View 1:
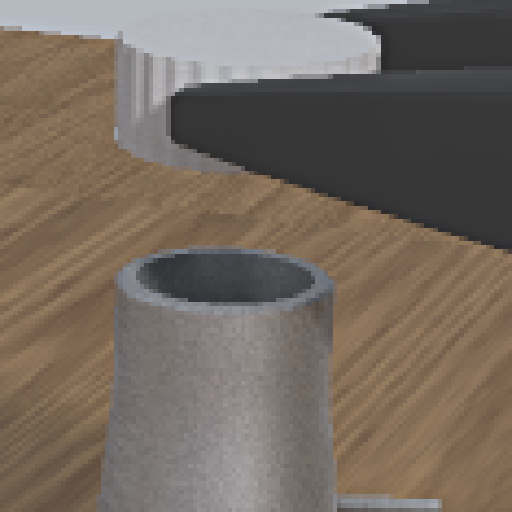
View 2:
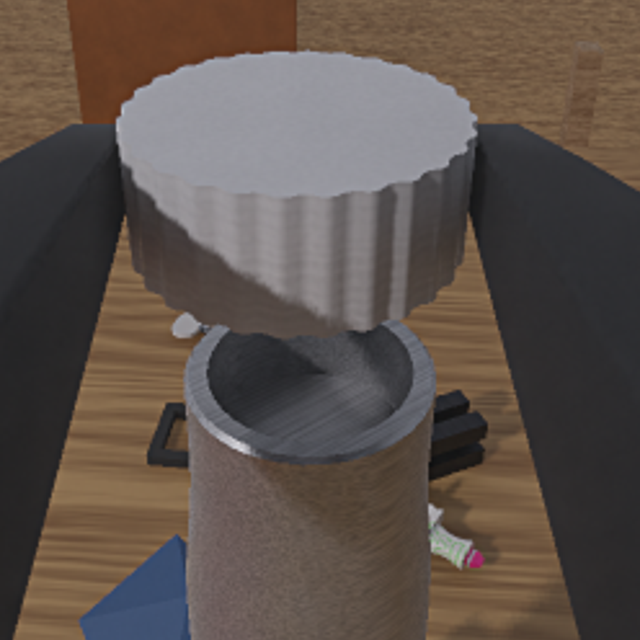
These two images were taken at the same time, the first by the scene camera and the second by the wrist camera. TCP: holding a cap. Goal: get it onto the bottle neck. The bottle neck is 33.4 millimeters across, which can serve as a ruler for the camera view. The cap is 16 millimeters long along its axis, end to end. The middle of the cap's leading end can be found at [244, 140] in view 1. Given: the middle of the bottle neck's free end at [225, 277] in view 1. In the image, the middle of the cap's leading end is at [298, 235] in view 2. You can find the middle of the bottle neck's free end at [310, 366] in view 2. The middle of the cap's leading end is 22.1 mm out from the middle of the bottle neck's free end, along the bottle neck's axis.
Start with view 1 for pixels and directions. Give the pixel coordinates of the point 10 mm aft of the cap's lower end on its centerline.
[246, 75]

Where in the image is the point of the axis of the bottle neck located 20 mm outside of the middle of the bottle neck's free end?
[229, 149]

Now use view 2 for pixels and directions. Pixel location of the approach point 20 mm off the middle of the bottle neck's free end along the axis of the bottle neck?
[311, 237]

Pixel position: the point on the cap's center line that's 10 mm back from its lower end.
[298, 159]

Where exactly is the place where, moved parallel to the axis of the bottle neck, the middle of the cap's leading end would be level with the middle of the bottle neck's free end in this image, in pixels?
[298, 380]

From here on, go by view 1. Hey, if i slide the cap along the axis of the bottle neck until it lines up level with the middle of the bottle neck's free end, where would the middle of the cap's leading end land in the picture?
[239, 282]

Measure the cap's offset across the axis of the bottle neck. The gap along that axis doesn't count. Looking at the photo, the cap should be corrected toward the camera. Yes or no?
No

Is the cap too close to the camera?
Yes.

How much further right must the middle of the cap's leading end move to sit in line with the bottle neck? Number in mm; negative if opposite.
-2.2

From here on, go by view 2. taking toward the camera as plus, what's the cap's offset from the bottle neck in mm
+2.7 mm
